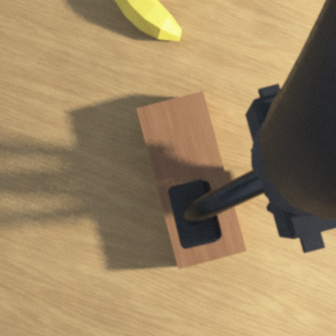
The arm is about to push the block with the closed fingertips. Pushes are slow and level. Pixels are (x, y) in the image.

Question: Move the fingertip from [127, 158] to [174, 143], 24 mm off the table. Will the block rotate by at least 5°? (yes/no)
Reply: yes
